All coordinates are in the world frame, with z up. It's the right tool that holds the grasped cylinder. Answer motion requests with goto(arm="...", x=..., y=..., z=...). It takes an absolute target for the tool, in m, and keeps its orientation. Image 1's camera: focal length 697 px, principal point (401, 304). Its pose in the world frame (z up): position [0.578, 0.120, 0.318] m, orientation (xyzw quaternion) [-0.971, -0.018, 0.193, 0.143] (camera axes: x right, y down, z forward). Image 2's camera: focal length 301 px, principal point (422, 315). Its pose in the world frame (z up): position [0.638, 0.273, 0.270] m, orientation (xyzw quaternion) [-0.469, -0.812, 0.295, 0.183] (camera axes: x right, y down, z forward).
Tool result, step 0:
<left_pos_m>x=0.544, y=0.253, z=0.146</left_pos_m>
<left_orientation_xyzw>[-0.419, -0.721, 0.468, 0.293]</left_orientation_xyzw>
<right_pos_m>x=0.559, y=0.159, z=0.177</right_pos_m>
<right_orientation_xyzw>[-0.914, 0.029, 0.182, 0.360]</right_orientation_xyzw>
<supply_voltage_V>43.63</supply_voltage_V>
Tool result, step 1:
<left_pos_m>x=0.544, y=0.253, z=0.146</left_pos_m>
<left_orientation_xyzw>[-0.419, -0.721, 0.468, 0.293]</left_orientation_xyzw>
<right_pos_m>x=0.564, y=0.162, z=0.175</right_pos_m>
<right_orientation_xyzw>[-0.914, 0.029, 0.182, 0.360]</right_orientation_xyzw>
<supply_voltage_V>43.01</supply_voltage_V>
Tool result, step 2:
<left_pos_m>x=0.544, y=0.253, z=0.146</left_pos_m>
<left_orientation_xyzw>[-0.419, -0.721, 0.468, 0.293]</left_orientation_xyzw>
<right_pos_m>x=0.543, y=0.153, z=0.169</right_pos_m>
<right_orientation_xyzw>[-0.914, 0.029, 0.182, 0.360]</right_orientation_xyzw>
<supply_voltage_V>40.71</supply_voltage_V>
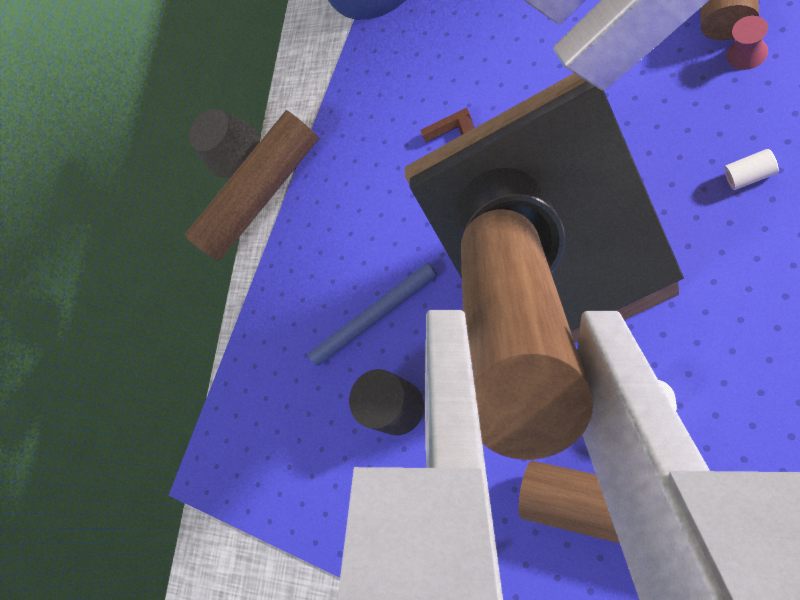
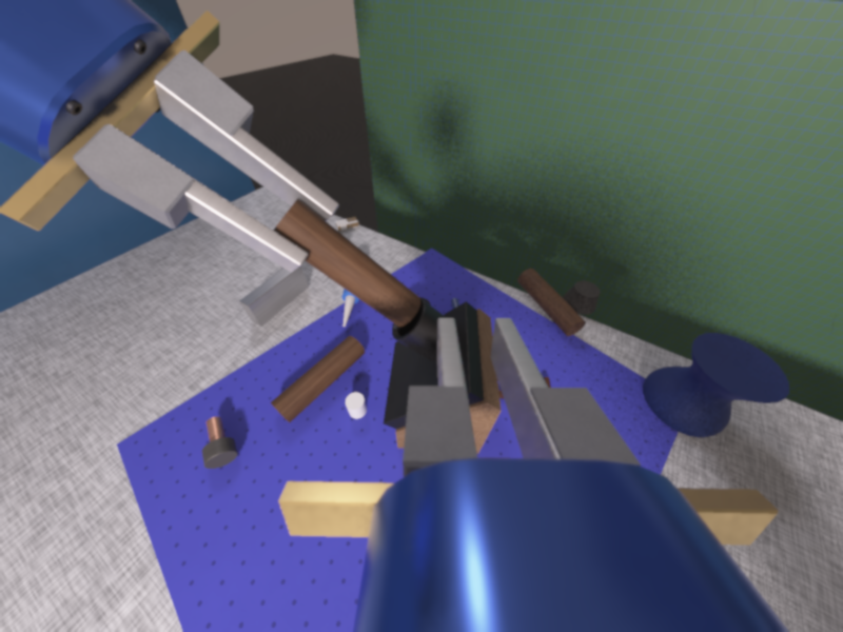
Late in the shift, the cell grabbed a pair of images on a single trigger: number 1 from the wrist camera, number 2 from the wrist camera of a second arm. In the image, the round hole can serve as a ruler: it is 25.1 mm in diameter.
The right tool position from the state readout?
x=0.543, y=0.153, z=0.169

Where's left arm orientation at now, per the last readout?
[-0.419, -0.721, 0.468, 0.293]

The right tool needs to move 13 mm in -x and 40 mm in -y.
goto(arm="right", x=0.530, y=0.113, z=0.169)
